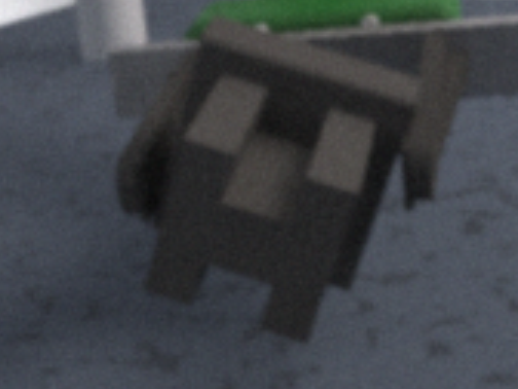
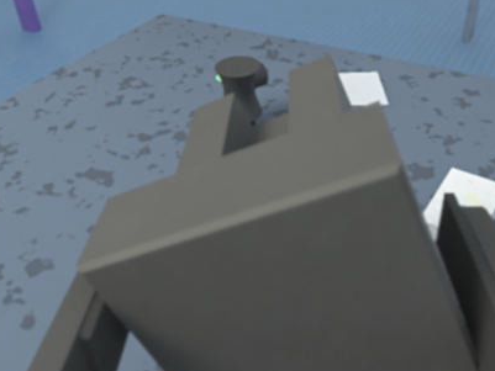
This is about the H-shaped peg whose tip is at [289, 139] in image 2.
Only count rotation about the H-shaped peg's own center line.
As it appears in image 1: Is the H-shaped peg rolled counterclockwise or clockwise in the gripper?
Clockwise
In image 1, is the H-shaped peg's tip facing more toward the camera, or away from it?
Toward
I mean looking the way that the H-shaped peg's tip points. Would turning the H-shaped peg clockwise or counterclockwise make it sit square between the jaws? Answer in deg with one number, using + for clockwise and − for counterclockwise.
22
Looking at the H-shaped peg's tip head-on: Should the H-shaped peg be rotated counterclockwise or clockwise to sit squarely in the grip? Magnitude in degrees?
Counterclockwise, 22 degrees
